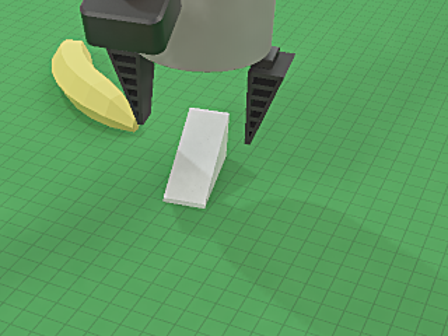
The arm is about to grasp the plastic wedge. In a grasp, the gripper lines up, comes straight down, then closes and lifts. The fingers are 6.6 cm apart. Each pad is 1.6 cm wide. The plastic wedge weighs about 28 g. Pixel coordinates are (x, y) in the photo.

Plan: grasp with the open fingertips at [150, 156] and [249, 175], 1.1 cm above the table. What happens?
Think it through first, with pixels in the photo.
Way in: clear.
The fingers overlap it by 1.0 cm from their tips.
Width at the pads: 2.6 cm
Once gripped, the pads press on it head-on.
Weight: about 28 g
Center of mass: [199, 156], 1.0 cm horizontally from the middle of where it's gripped
The pads can hold that.
Answer: It's held firmly, and lifts cleanly.
